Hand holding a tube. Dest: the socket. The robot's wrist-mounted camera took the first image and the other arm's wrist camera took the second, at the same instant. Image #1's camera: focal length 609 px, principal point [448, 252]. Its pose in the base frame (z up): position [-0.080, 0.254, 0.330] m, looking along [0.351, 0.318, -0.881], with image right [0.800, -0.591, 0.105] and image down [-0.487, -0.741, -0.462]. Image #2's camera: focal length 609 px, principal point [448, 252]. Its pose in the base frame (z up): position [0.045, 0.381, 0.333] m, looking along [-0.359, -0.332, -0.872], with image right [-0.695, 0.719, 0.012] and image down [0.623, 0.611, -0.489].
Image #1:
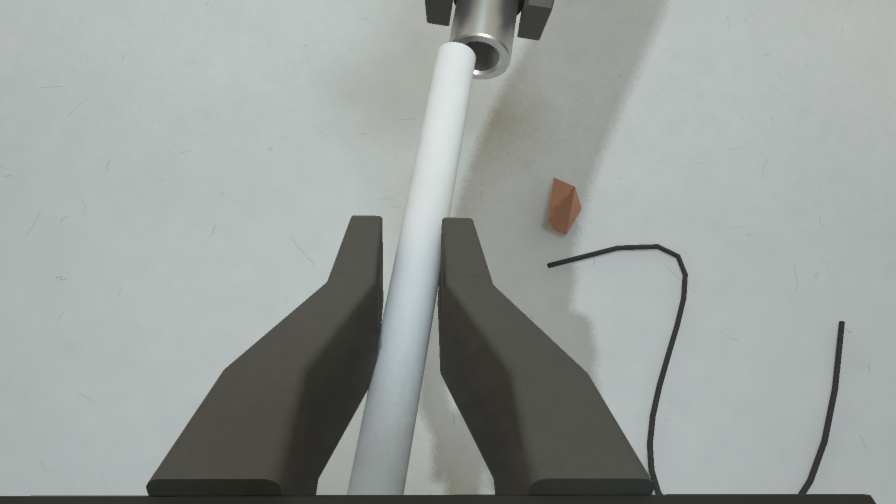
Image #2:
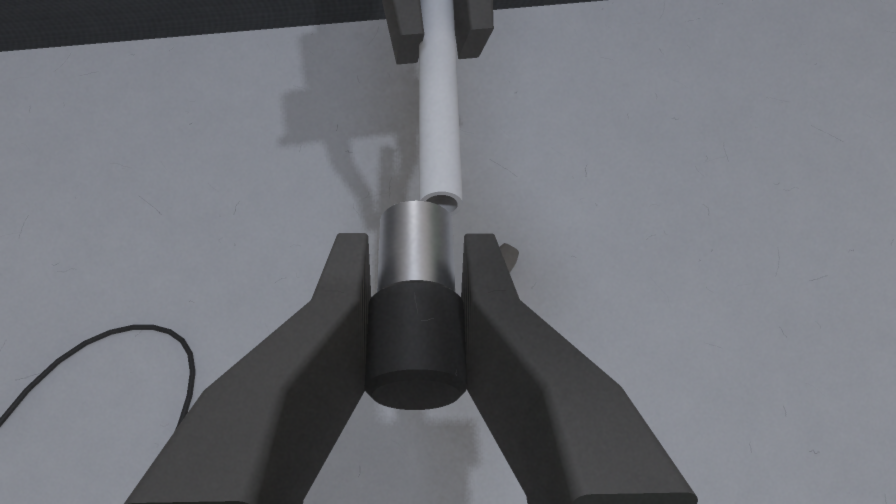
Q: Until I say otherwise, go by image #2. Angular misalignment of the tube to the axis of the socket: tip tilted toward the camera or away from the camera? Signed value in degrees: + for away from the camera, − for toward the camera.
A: 0
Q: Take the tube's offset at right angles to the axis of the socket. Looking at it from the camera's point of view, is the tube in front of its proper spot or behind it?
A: front
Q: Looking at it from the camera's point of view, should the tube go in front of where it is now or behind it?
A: behind
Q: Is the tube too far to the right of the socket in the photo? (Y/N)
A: Y
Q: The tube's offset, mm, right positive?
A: 5.3 mm
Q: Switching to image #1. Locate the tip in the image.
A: [456, 57]
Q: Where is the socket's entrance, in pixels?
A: [478, 58]
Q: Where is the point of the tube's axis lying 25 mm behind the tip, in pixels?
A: [439, 144]
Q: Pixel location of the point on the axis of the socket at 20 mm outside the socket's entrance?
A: [467, 126]
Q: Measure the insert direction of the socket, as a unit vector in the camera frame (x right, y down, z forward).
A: [0.14, -0.90, 0.42]
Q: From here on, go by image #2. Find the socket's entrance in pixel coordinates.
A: [416, 221]
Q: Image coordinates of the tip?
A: [441, 205]
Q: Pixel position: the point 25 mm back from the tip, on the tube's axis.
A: [439, 118]
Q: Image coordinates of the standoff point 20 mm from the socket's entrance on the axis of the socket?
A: [416, 150]
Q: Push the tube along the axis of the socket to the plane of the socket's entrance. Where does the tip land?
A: [441, 215]
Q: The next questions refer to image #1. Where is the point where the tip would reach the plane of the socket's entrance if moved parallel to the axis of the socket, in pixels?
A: [457, 48]
